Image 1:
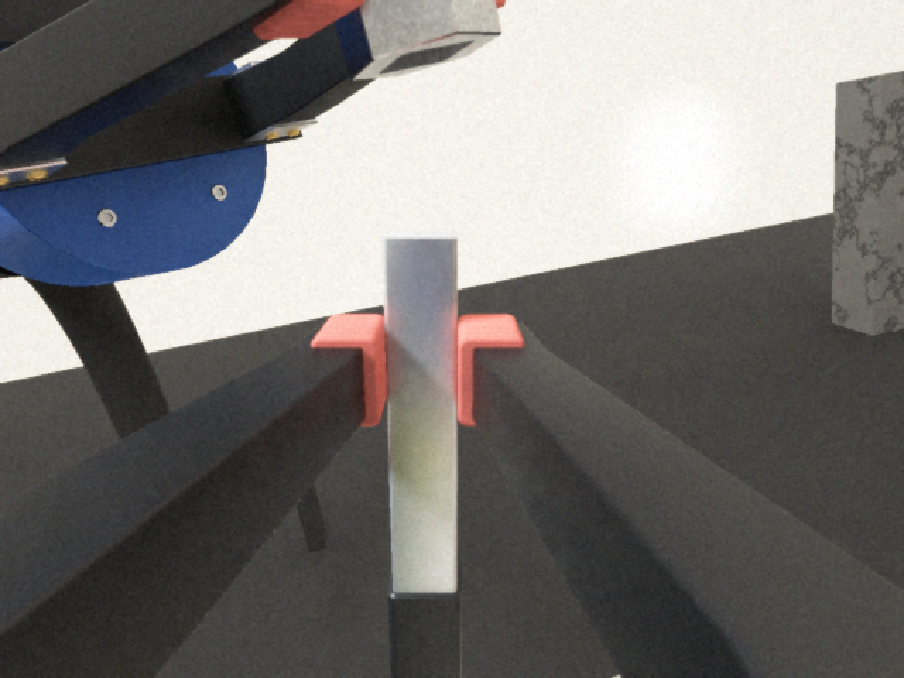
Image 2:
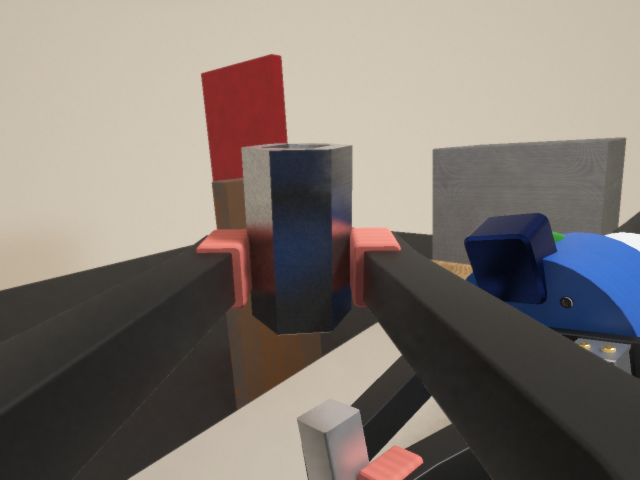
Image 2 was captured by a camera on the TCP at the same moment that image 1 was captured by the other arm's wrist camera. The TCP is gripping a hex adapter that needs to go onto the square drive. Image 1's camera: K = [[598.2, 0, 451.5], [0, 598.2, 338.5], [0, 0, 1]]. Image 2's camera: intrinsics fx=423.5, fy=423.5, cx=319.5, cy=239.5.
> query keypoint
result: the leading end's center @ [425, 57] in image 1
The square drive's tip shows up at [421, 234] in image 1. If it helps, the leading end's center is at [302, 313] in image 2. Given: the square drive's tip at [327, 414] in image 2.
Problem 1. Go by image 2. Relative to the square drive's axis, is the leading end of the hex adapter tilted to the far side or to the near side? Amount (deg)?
Far side, 12 deg
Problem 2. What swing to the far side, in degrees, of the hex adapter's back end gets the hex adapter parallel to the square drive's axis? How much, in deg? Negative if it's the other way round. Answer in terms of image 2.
+12
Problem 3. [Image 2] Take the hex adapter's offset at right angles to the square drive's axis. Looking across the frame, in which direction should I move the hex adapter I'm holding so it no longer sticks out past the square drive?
To the right.
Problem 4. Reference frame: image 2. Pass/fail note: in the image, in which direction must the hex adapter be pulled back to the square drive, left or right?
Right
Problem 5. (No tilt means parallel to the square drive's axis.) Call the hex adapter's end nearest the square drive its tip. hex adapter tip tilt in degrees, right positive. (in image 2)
-9
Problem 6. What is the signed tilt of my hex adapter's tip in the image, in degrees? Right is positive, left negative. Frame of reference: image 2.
-9°
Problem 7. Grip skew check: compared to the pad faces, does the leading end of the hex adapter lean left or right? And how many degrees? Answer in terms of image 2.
0 deg
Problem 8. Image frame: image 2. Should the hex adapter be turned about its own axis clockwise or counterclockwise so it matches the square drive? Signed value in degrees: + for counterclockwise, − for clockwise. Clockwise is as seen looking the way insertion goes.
-25
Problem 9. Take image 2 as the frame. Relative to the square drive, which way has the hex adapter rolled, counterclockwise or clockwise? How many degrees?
Counterclockwise, 25 deg
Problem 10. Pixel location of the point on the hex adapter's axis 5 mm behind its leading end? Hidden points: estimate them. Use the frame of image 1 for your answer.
[416, 25]
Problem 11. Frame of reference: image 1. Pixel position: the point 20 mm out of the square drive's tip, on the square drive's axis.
[419, 112]
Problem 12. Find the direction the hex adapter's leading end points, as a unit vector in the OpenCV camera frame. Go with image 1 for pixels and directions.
[0.25, 0.93, 0.27]
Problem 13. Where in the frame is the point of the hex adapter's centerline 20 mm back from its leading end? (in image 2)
[300, 239]
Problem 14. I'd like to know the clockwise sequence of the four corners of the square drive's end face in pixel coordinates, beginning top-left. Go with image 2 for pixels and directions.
[295, 418], [330, 398], [360, 410], [325, 433]
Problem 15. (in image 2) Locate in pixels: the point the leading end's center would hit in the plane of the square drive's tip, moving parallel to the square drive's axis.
[322, 415]
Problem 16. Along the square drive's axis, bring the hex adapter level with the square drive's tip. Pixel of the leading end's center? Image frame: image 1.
[427, 233]
